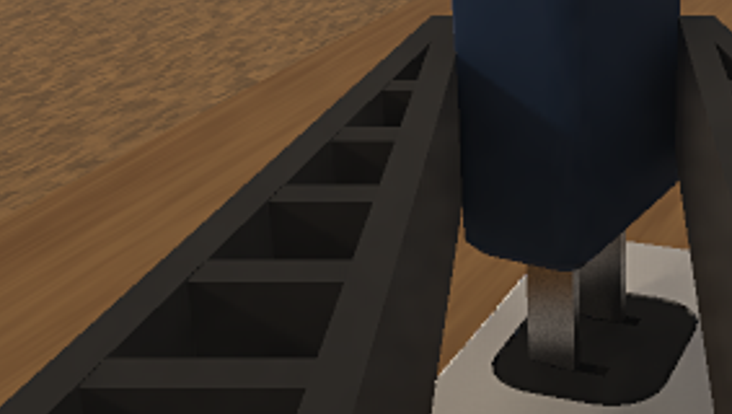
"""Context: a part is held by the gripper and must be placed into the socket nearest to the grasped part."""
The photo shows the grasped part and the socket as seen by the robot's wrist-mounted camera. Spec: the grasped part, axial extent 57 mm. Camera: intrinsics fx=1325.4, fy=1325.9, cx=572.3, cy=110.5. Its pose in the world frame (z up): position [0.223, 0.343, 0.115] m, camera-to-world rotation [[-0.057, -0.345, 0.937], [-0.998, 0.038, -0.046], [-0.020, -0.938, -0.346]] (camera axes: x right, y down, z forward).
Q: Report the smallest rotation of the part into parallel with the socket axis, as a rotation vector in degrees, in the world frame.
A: [0, 0, 0]

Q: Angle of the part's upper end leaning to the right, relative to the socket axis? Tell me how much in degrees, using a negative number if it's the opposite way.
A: 0

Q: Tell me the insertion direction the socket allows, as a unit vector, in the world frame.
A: [0.00, 0.00, -1.00]

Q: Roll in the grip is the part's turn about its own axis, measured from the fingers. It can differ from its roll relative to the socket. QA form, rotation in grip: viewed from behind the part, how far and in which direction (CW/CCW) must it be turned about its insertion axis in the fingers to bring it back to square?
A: 28° CCW

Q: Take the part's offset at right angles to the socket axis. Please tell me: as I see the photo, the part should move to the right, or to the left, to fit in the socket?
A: To the right

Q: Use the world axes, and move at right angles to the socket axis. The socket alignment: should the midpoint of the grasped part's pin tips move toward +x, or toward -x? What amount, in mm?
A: -x, 0.3 mm

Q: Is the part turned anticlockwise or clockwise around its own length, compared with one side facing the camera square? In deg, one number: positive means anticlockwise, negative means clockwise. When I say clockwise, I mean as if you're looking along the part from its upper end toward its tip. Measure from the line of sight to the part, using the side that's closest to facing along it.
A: -28
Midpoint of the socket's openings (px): (597, 341)
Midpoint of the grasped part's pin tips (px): (578, 340)

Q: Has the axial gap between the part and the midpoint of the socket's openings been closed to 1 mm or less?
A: Yes
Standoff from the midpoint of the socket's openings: 0.2 mm
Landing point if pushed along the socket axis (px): (578, 341)
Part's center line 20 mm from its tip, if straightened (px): (575, 194)
